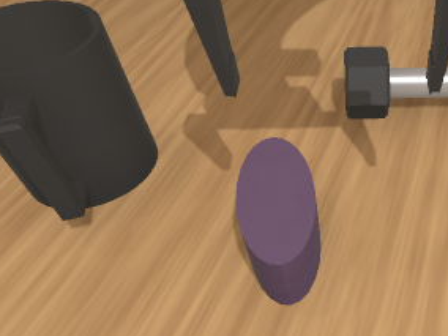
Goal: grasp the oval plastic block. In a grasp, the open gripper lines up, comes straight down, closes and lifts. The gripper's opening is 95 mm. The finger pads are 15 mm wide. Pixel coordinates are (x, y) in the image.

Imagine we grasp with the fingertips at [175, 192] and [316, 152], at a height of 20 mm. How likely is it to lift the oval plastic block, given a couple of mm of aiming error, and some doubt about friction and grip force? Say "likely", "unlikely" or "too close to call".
too close to call
